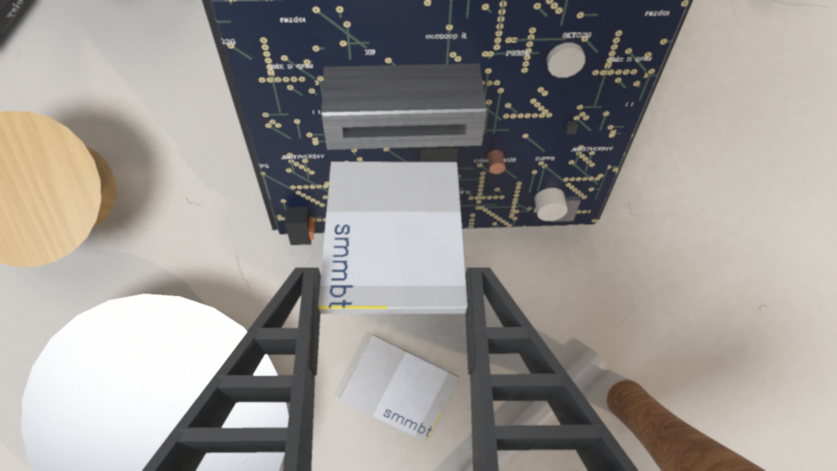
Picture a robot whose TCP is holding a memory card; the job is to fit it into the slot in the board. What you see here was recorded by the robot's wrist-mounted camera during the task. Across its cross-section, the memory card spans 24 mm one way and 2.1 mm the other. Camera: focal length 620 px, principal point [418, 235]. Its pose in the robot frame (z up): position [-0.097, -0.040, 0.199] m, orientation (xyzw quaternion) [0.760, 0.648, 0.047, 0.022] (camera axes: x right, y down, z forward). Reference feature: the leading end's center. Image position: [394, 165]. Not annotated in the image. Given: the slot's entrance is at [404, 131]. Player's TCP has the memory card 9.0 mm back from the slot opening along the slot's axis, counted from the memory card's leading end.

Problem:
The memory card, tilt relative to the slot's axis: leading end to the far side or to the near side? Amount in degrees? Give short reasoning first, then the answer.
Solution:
If it were straight, the memory card would be seen about 49° from end-on
It's seen about 47° from end-on
Its rear end leans 49 - 47 = 2° to the near side, so its leading end points to the far side
Final answer: far side, 2°

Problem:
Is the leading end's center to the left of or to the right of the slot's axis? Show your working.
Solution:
Leading end at [394, 165], slot at [404, 131]
Gap along the axis ≈ 9.0 mm
Pushed straight in, it lands at [393, 131]
Its miss has a component of 11.7 px left
Scale that way ≈ 4.97 px/mm
Offset = 11.7 / 4.97 = 2.4 mm
Final answer: left

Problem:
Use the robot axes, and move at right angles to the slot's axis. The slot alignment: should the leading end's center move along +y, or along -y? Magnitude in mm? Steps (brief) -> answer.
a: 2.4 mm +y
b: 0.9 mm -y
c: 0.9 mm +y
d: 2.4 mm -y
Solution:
Move right ≈ 2.4 mm, along [0.11, 0.99, 0.01]
Move to the far side ≈ 0.1 mm, along [0.65, -0.06, -0.76]
y: 2.4 × 0.99 + 0.1 × -0.06 = 2.4 mm
Final answer: a

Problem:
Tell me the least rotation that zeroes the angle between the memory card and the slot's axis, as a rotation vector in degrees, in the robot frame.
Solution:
[-1, 1, 1]

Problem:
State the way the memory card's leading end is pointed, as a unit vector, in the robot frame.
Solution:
[-0.74, 0.13, -0.66]

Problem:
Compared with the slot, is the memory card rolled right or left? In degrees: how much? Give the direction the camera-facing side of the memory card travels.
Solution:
right, 1°

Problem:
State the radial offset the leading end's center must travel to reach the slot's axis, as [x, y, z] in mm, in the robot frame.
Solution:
[0.3, 2.3, 0.0]

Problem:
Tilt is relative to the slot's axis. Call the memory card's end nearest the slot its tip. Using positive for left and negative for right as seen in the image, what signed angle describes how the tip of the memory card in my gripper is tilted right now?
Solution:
-2°
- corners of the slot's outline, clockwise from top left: [341, 127], [467, 124], [465, 134], [343, 138]
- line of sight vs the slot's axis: 46°
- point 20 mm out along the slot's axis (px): [408, 210]
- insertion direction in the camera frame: [-0.05, -0.82, 0.57]
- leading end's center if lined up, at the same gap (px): [406, 164]
